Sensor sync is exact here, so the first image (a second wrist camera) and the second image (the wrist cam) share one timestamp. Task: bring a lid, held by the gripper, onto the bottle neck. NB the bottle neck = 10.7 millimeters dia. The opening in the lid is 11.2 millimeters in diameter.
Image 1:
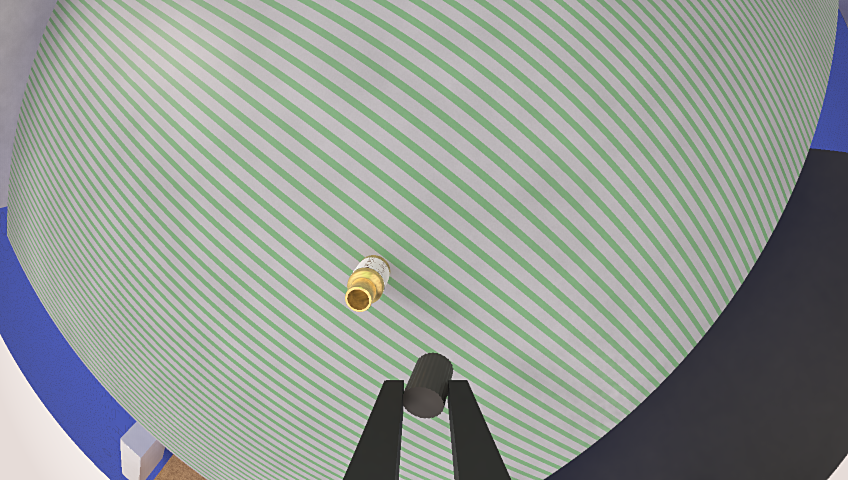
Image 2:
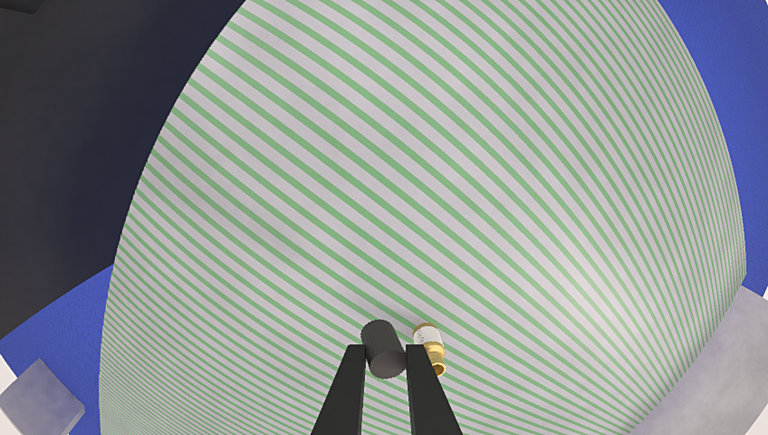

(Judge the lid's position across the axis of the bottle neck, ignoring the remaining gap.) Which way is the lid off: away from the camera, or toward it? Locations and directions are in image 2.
toward

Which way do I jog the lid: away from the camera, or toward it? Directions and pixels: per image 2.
away

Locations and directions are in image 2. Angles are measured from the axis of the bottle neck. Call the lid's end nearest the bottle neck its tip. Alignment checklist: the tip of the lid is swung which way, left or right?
left

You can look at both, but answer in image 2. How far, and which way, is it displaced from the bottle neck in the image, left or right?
24.2 mm left

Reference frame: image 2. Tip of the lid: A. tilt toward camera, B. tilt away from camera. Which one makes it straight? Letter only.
B

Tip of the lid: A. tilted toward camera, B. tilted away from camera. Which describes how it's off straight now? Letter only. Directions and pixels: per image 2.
A
